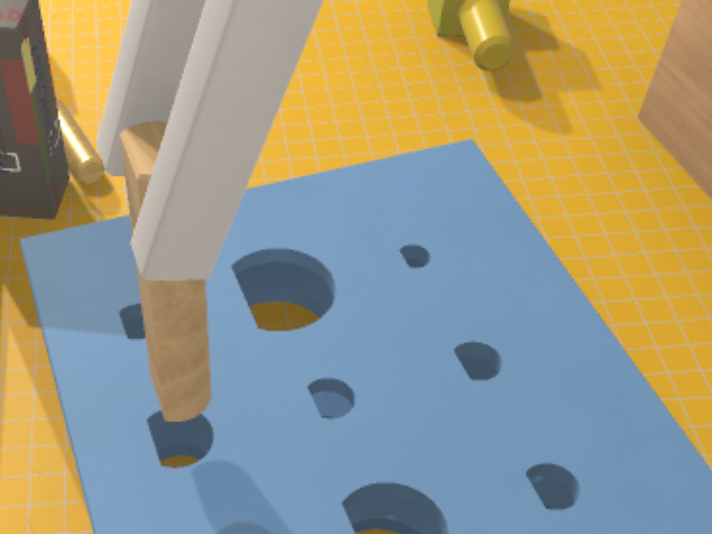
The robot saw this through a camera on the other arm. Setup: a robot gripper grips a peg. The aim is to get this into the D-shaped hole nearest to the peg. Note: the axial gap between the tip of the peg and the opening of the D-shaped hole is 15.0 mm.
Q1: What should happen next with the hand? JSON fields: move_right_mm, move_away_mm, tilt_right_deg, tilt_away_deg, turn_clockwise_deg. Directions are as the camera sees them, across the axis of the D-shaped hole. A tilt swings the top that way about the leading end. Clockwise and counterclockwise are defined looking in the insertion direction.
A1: {"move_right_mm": -1.0, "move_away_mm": -0.2, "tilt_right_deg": 0, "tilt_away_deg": 0, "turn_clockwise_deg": 0}

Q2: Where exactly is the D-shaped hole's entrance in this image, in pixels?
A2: (176, 436)

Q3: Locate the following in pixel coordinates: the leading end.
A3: (176, 395)

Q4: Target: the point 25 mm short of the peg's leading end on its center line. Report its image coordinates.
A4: (169, 318)

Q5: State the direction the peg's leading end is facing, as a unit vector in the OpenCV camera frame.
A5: [0.05, 0.60, 0.80]

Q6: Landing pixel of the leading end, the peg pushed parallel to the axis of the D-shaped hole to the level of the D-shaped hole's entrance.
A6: (180, 435)
